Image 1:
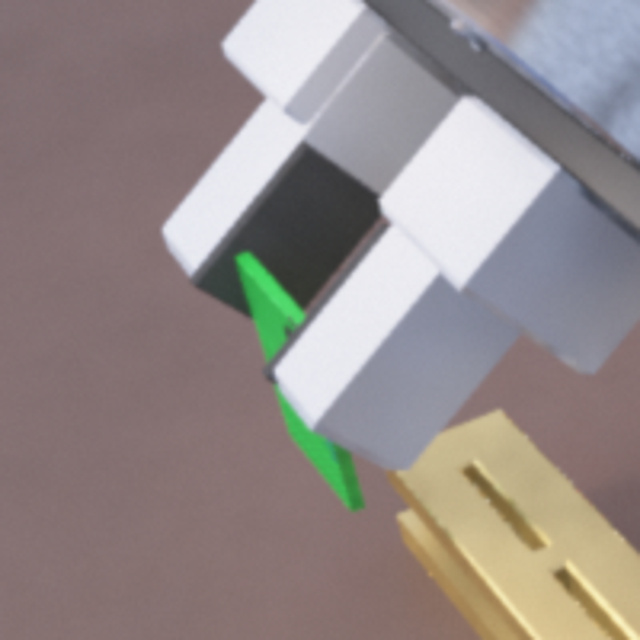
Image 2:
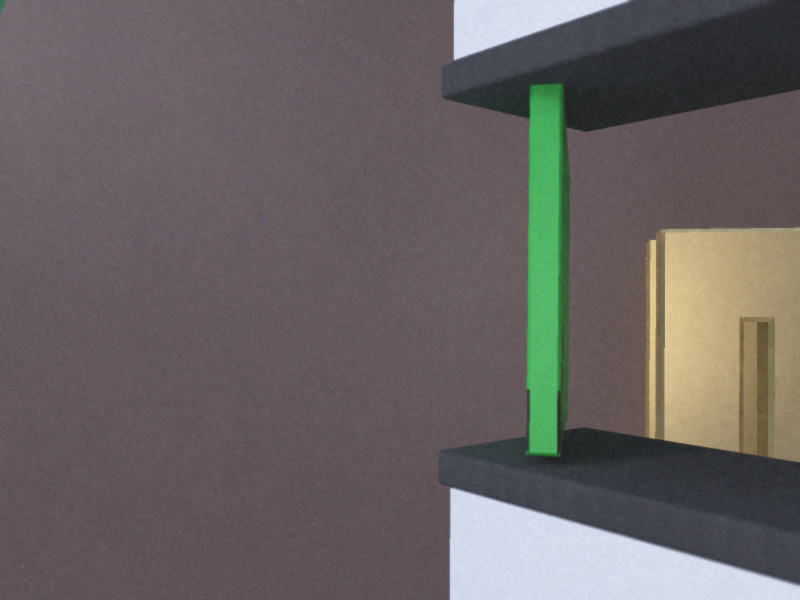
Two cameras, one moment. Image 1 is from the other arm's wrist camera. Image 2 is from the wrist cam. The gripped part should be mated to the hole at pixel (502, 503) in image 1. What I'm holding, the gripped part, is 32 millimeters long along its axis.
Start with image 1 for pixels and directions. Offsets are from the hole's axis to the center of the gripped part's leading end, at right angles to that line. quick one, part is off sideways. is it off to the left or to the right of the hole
to the left
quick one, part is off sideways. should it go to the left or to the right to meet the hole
to the right
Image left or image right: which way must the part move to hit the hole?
Image right
